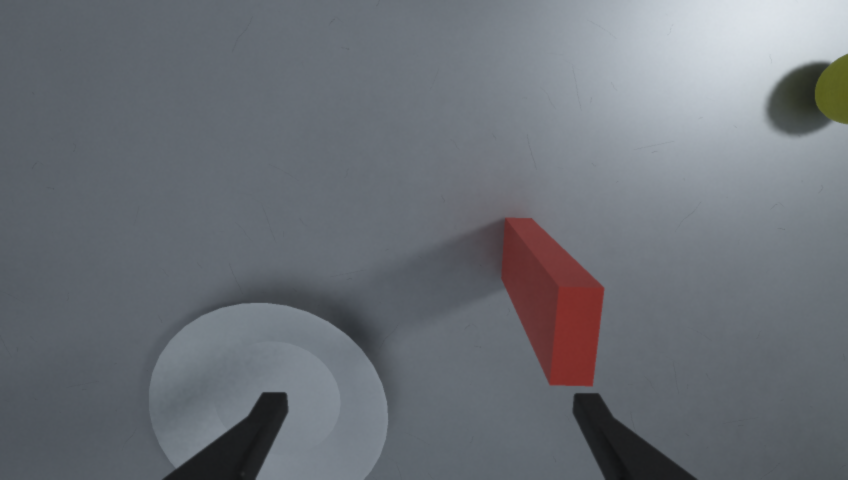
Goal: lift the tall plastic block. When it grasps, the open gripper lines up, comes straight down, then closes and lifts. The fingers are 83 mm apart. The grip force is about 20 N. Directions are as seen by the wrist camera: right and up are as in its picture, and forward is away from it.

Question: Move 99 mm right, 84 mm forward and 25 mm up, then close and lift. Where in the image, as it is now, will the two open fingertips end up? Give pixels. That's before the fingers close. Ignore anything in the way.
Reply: (549, 288) and (727, 288)

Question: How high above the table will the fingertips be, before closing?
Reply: 80 mm

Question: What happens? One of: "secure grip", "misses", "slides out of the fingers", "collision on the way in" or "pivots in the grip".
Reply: collision on the way in

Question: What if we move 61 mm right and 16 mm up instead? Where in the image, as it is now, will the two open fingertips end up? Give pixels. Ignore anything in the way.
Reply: (495, 347) and (781, 347)

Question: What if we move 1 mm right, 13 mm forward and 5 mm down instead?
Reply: (301, 402) and (561, 403)
